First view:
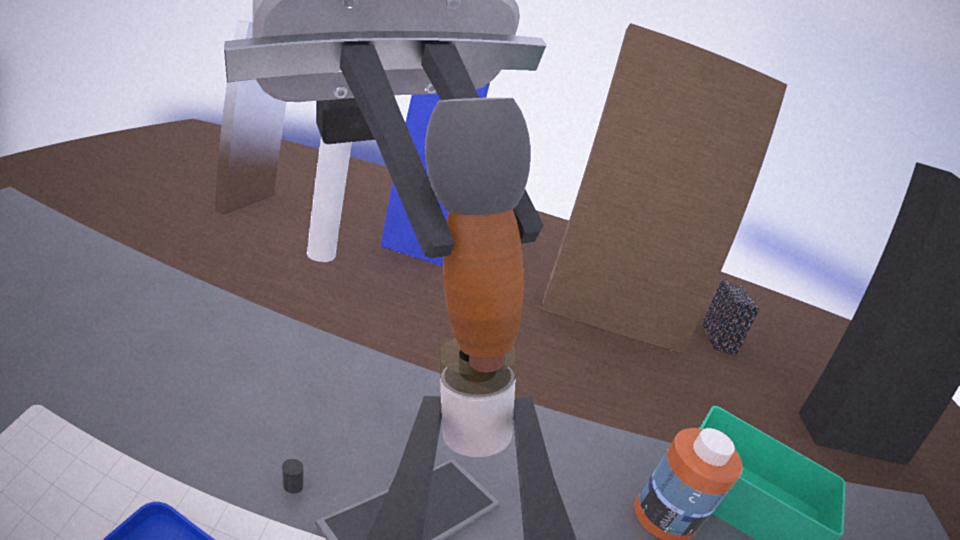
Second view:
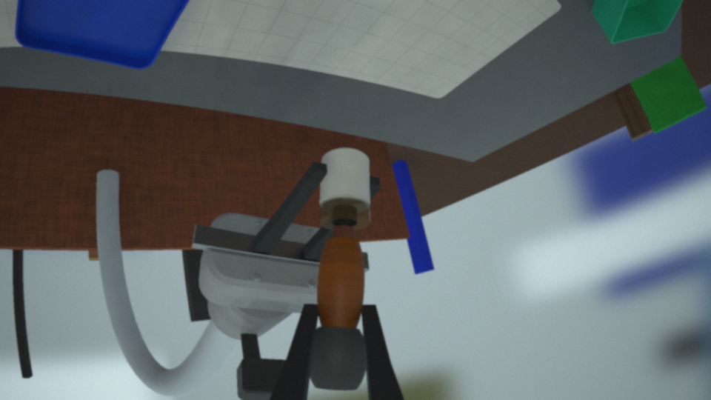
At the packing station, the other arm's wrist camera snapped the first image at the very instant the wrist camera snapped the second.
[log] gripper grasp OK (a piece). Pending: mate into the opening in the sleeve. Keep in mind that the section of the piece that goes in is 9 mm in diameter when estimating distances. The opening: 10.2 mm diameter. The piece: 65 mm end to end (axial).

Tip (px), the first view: [487, 363]
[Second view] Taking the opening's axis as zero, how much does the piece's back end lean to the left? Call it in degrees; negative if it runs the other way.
2
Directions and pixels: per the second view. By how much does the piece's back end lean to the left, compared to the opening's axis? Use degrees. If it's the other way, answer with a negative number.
2
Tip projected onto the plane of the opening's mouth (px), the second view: [343, 227]
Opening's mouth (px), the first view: [477, 353]
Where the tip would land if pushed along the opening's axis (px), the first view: [487, 364]
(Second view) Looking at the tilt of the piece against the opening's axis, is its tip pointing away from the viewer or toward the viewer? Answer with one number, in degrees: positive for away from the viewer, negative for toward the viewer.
1
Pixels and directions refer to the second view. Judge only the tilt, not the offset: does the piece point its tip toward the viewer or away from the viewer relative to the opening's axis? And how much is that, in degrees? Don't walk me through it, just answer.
Away, 1°
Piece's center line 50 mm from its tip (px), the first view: [478, 169]
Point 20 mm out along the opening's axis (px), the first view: [478, 285]
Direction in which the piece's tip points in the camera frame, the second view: [0.04, -0.90, 0.42]
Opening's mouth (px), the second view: [344, 223]
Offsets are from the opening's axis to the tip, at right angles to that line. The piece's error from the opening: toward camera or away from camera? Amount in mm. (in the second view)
Away from camera, 6.0 mm.
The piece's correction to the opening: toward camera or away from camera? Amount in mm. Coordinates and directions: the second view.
Toward camera, 6.0 mm.
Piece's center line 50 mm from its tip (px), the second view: [337, 349]
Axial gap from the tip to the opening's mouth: 0.5 mm
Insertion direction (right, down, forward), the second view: [0.00, -0.92, 0.40]
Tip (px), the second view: [343, 228]
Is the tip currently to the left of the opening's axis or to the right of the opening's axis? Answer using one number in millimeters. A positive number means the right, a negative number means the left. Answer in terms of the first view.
2.4
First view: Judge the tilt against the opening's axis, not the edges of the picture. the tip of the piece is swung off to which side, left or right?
right
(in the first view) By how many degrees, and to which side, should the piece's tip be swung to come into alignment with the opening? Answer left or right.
3 degrees, left
